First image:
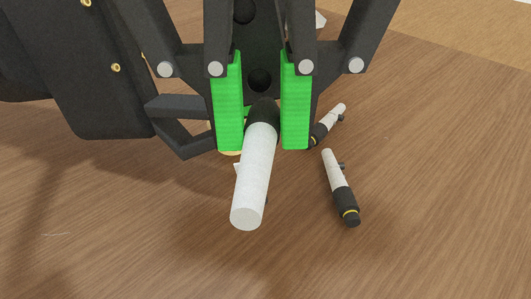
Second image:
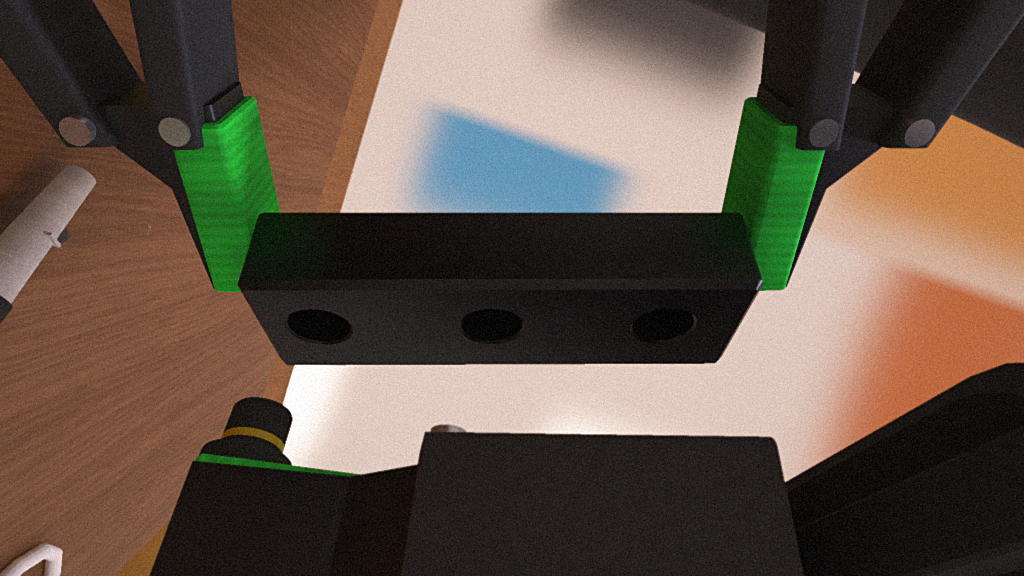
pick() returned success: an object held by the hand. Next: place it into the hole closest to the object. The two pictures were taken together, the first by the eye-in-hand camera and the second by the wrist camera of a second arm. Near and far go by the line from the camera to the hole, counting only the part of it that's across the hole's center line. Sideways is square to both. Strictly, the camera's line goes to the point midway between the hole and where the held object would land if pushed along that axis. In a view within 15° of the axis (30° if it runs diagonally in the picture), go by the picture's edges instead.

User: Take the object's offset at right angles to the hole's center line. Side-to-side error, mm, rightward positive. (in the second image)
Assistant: -5.8 mm
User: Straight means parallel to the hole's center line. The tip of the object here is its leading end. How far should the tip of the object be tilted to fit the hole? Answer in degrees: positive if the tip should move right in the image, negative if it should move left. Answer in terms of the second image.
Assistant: -5°
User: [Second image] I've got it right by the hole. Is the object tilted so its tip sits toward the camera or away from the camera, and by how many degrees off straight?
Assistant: Tip away from the camera, 5°
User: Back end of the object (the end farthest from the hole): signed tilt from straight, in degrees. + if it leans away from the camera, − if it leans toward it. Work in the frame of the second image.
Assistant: -5°
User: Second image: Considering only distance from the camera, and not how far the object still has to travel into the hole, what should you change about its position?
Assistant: Move it closer to the camera
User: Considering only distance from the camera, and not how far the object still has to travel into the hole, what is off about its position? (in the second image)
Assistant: It is too far from the camera
